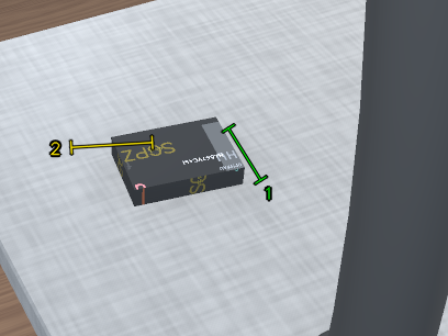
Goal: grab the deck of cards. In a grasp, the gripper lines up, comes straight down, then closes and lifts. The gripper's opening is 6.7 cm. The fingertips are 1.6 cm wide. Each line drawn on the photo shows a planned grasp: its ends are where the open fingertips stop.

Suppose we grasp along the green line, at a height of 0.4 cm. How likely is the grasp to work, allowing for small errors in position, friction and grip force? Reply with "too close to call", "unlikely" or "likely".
unlikely
